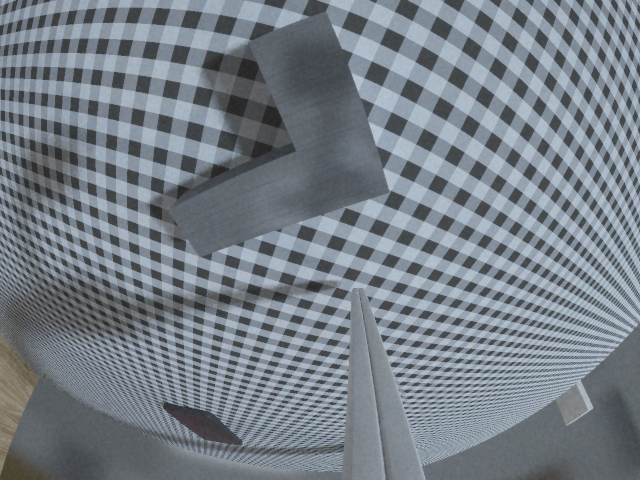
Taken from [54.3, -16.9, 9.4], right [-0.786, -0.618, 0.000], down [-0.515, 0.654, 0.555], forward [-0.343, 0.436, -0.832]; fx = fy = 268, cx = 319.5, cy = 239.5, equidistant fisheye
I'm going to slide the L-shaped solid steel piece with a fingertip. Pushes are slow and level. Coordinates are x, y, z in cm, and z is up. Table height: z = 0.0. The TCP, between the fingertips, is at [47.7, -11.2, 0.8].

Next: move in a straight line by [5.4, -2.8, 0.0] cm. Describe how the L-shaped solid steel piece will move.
It slides along with almost no turn.

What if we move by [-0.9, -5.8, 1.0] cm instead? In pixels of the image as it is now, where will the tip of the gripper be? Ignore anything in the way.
[478, 228]

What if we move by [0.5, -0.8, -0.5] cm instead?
[361, 268]

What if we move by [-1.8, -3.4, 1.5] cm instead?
[449, 286]

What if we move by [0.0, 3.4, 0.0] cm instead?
[312, 327]

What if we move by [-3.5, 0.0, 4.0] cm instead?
[423, 386]
